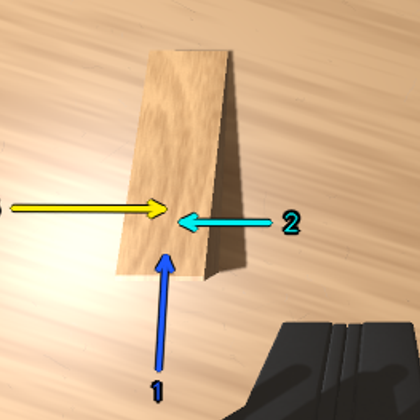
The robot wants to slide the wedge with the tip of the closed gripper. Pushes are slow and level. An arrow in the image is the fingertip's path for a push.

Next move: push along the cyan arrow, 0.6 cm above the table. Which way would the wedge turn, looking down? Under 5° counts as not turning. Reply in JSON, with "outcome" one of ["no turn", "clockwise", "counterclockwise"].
{"outcome": "clockwise"}
